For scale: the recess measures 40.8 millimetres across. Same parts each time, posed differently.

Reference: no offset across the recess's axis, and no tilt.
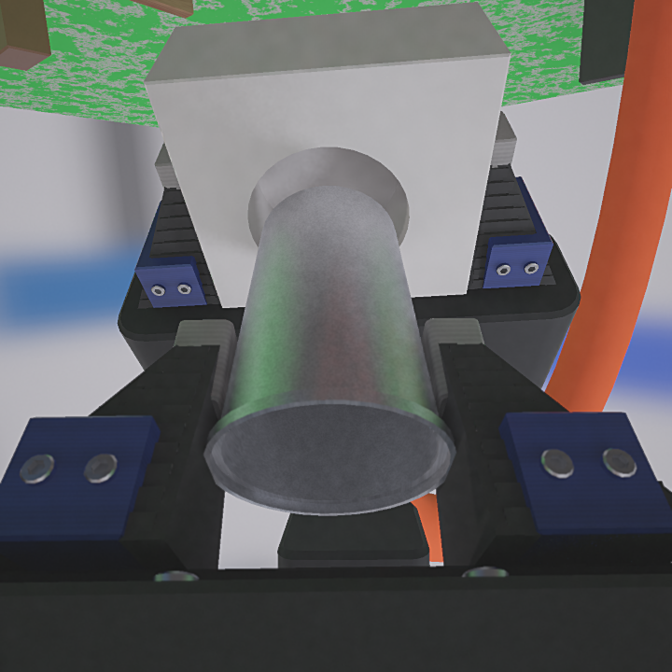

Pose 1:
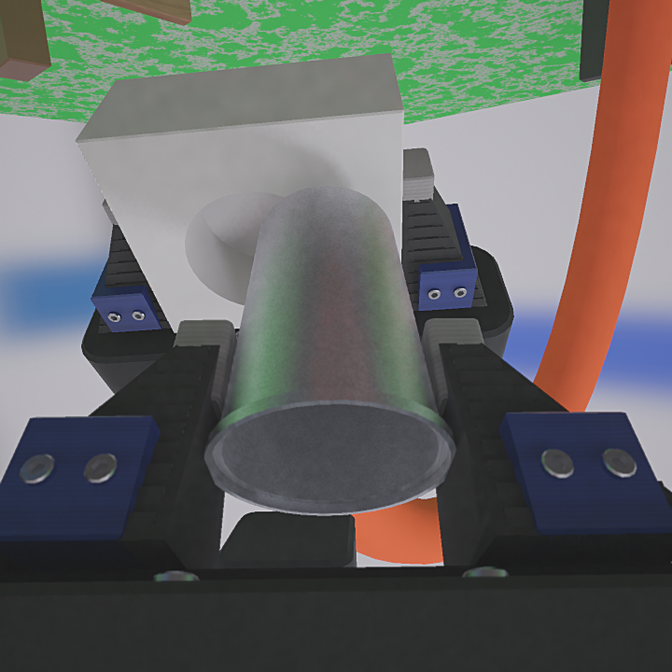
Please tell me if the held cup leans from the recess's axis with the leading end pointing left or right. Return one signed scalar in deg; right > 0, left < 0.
-1

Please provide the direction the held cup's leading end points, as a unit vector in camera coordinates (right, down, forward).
[-0.03, -0.76, 0.65]

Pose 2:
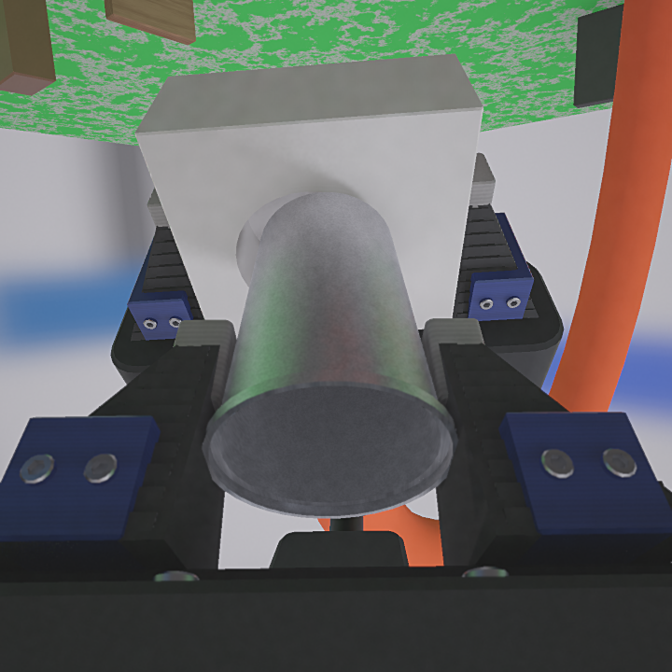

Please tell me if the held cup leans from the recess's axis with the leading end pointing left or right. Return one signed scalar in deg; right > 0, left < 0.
-1

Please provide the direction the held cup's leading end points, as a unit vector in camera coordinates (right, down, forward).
[-0.03, -0.71, 0.71]

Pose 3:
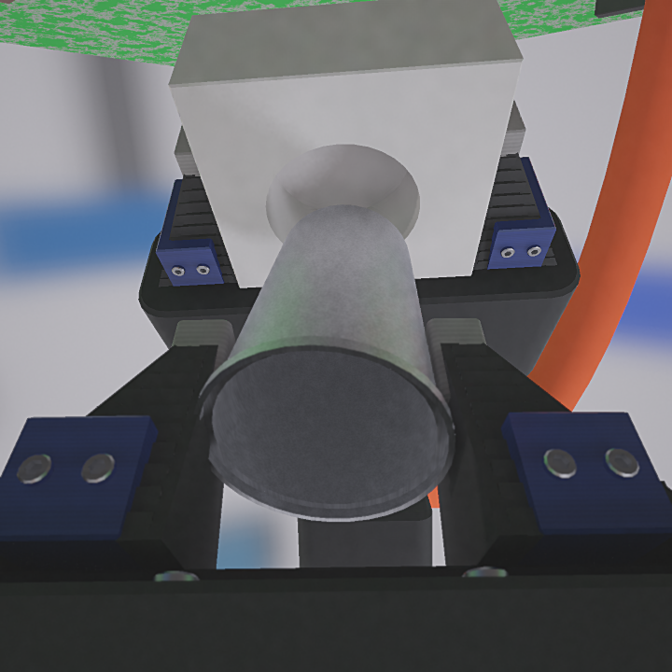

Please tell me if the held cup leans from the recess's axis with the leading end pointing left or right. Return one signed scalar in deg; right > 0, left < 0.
+4

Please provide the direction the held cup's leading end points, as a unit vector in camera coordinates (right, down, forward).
[0.08, -0.60, 0.79]

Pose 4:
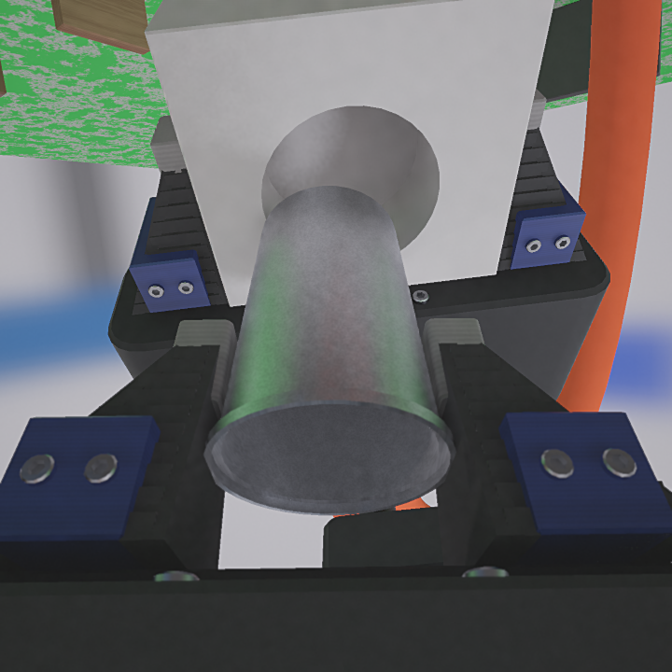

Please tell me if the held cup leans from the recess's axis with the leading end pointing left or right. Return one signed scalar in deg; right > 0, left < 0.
+5

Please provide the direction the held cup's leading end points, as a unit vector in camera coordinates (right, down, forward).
[-0.01, -0.76, 0.65]

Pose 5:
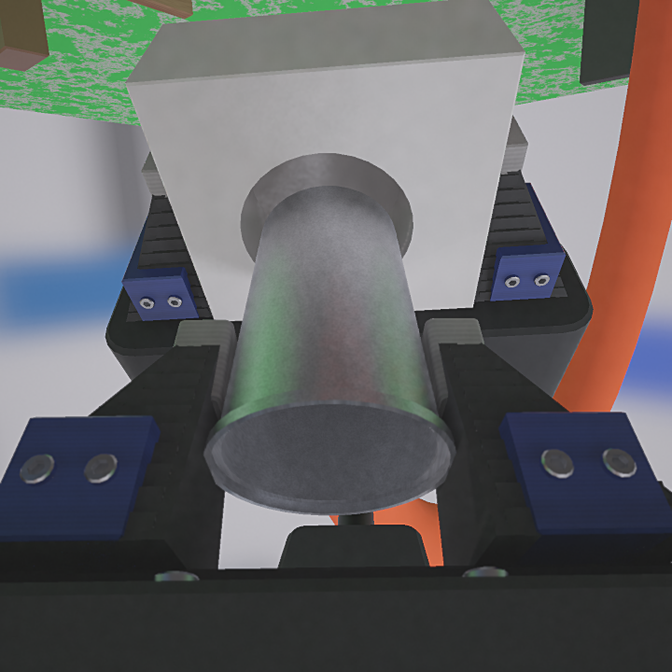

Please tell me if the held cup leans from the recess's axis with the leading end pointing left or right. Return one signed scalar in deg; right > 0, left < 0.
0

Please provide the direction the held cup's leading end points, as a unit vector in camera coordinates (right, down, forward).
[-0.01, -0.76, 0.65]
